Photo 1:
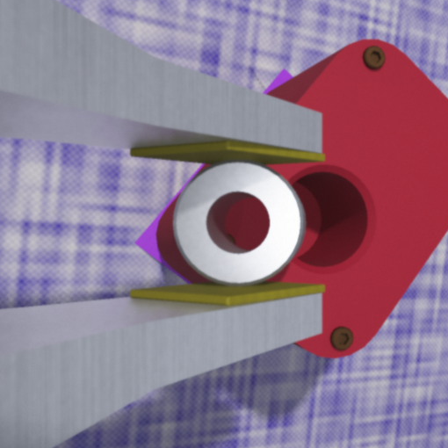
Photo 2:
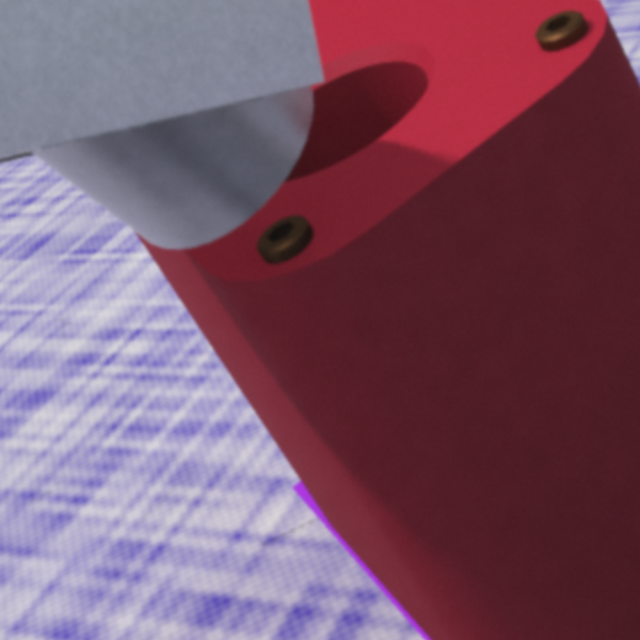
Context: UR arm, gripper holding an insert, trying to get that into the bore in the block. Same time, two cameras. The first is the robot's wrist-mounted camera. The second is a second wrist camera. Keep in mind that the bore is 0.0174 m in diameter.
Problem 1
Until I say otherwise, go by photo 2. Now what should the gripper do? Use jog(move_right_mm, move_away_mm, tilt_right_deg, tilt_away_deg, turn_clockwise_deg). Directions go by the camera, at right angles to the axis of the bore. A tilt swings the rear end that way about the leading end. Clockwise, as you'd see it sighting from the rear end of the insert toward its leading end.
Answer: jog(9.2, 12.6, 13, 16, 0)
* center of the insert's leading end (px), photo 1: (252, 223)
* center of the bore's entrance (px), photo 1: (326, 219)
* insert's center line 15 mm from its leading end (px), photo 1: (241, 222)
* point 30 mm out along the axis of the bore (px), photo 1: (401, 218)
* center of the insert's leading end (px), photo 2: (218, 147)
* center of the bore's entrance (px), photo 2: (330, 109)
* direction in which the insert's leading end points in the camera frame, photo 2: [0.53, 0.59, 0.61]
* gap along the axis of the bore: 7.7 mm
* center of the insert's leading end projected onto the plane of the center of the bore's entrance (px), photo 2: (267, 225)
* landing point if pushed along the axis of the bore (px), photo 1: (240, 223)
